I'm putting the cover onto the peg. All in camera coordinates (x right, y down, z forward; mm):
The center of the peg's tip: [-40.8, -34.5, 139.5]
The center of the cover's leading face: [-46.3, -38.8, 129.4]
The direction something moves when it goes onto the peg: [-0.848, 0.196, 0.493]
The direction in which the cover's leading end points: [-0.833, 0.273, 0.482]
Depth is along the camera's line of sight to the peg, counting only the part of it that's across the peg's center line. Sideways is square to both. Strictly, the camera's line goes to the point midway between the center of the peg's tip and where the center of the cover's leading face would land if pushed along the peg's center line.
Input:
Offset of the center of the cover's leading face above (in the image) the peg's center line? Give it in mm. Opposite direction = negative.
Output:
9
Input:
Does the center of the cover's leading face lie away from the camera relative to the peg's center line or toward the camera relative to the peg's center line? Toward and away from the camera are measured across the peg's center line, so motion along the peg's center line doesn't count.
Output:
toward
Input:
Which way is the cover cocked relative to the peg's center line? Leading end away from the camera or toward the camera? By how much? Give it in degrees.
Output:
2° toward
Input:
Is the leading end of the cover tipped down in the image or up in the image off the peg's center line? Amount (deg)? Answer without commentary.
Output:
4° down
